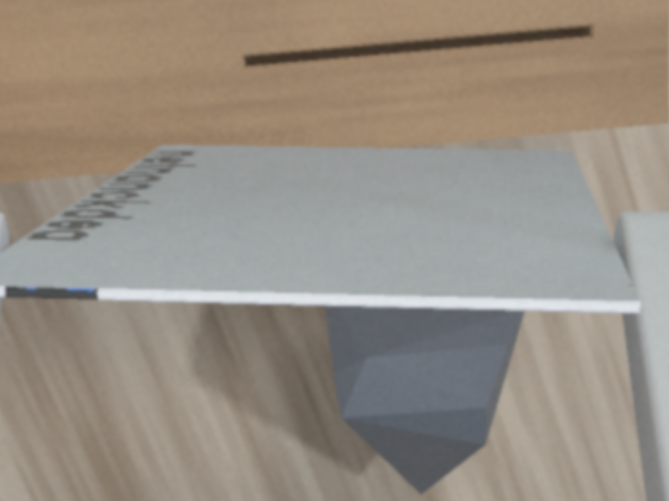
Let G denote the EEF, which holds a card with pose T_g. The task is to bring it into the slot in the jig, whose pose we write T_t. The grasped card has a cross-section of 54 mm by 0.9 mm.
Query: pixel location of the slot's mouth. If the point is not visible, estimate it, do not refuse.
[418, 46]
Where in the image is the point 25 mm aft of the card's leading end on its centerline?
[349, 180]
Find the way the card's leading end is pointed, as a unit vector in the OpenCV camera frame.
[0.10, -0.23, 0.97]
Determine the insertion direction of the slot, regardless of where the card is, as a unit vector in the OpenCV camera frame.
[-0.06, -0.32, 0.94]
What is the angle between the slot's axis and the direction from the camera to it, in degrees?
12°
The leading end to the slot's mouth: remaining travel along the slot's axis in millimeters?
Can't tell exactly when looking along the axis: probably 37 to 62 mm. A look from the side would settle it.
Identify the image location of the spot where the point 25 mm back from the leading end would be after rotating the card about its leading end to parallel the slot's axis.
[384, 200]
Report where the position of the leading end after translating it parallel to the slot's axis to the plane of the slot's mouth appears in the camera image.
[339, 89]
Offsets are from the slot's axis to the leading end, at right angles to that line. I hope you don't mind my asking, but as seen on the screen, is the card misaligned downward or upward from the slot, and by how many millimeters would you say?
Downward, 7 mm
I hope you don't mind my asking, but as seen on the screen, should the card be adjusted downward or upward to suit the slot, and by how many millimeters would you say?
Upward, 7 mm
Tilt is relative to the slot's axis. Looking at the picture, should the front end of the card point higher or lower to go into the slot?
higher
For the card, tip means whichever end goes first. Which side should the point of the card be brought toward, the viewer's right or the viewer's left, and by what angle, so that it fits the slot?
The viewer's left, 9°
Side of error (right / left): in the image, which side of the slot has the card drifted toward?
Left
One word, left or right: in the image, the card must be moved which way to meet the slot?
right
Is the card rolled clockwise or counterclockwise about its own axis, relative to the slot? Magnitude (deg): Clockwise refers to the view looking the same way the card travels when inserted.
clockwise, 4°
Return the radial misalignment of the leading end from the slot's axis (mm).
14 mm
